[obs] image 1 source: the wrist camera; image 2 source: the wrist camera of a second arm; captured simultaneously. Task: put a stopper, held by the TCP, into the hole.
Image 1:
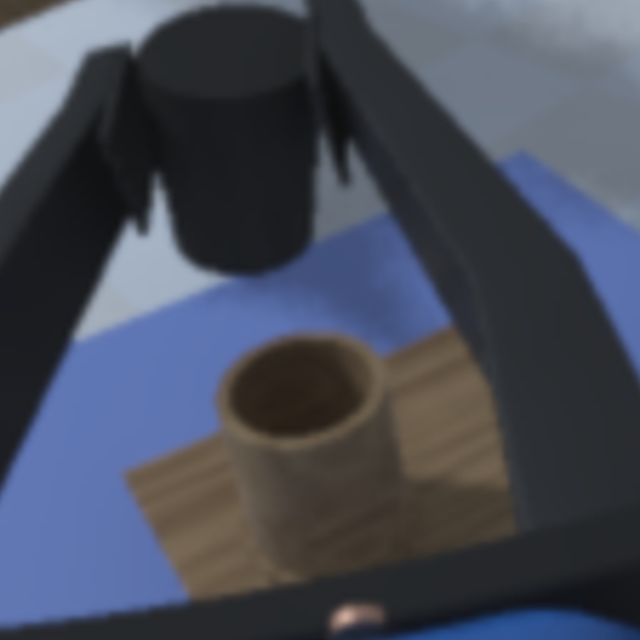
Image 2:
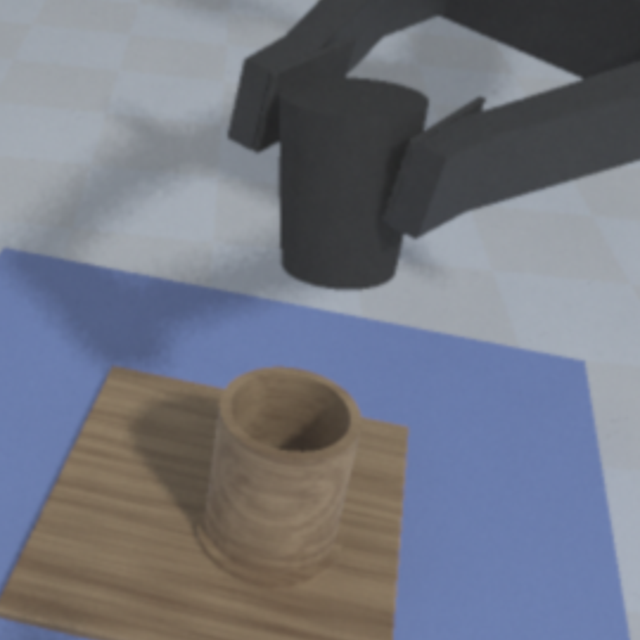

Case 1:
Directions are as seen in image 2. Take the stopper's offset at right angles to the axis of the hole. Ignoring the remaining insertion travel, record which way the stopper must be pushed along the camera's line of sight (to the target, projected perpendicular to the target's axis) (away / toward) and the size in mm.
Toward, 1.8 mm

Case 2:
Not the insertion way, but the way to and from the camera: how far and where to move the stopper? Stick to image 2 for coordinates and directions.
1.8 mm closer to the camera

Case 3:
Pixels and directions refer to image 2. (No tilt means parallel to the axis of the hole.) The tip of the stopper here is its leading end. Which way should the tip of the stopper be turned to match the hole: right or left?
Left

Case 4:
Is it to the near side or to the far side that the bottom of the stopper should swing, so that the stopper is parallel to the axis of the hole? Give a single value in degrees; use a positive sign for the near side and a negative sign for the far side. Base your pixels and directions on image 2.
-7

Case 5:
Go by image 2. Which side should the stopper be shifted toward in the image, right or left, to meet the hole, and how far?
Left, 4.0 mm

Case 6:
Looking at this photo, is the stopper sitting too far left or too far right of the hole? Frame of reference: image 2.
It's sitting too far right.
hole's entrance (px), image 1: (300, 386)
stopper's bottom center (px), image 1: (243, 231)
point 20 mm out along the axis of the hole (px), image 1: (280, 299)
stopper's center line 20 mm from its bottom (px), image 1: (235, 127)
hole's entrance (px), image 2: (290, 410)
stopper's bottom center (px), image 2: (338, 265)
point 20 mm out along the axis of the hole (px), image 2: (304, 336)
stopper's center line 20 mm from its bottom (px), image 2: (347, 168)
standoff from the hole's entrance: 37.0 mm
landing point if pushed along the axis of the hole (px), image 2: (310, 409)
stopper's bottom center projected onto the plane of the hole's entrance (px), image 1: (284, 401)

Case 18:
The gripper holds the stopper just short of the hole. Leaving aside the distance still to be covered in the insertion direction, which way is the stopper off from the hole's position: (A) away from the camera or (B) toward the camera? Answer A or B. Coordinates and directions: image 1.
B
